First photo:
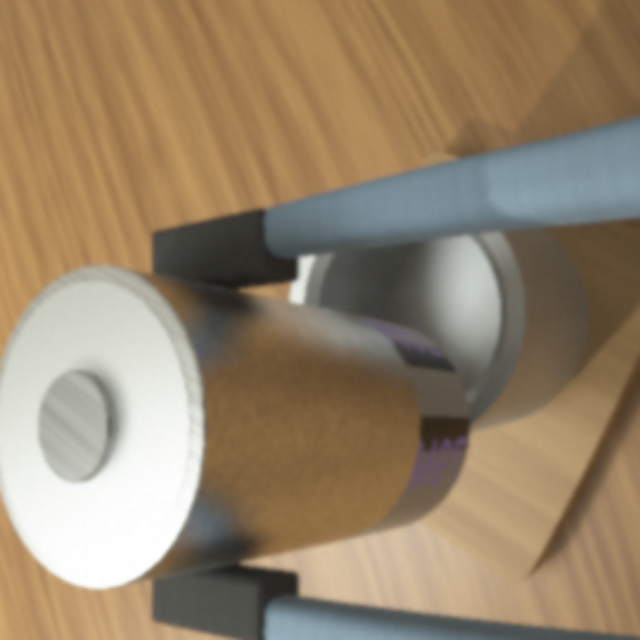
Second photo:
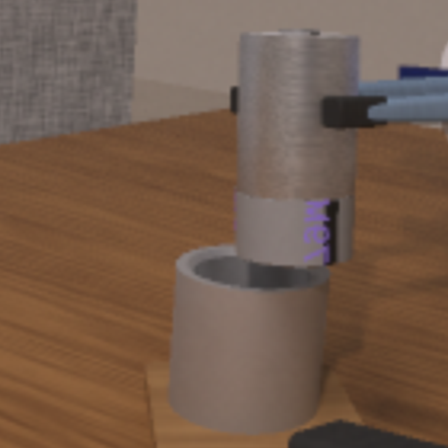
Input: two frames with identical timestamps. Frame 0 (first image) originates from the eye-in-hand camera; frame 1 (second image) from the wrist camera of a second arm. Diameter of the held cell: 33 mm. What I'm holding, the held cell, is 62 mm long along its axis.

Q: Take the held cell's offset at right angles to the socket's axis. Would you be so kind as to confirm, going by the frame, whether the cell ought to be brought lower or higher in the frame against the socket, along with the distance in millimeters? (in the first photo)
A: Higher, 18 mm
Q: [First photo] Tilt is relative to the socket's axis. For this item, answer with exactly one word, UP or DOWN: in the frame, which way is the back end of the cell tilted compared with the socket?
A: UP
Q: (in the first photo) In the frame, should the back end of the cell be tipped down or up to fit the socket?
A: down
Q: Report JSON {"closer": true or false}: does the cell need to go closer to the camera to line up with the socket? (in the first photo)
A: {"closer": true}
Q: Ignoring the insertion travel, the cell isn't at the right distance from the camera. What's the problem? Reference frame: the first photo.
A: It's too far from the camera.
